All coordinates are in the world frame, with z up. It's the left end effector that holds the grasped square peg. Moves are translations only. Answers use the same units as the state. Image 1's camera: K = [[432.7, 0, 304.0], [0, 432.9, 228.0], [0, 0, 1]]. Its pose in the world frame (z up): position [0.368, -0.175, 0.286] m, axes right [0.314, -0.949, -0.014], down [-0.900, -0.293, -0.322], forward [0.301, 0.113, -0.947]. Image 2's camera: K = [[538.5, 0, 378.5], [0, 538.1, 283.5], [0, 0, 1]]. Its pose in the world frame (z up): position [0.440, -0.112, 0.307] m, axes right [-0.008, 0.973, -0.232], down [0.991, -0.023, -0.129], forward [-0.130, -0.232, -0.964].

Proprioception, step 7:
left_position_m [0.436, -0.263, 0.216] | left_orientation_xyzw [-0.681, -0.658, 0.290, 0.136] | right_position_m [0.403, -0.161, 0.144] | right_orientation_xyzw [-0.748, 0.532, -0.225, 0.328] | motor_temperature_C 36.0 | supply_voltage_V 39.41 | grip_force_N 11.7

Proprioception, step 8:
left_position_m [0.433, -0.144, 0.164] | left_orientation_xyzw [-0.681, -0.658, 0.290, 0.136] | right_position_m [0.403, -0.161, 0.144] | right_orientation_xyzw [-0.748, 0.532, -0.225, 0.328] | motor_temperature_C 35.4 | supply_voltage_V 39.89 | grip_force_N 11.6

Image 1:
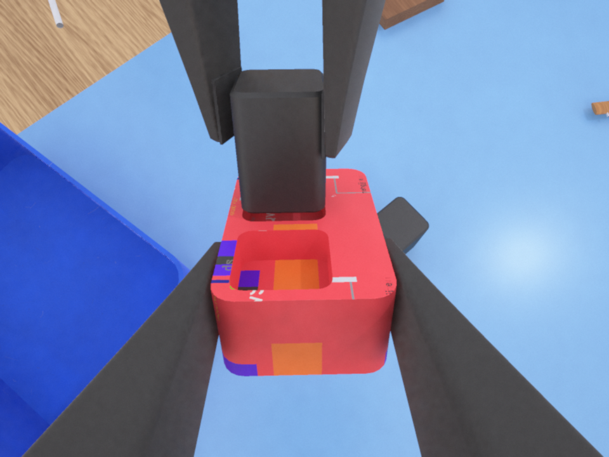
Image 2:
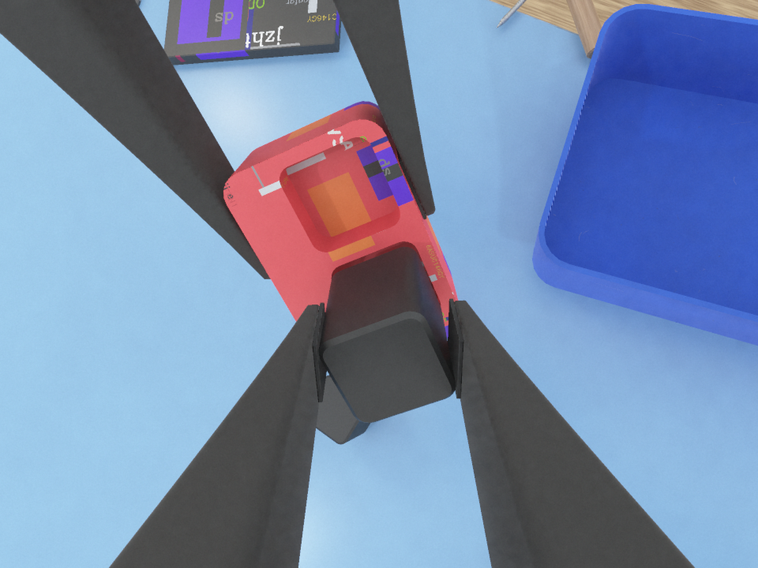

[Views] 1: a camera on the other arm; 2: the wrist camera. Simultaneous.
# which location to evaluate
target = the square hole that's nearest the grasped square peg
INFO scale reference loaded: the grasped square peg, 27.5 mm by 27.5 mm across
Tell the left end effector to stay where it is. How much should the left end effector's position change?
[0.000, 0.000, 0.000]
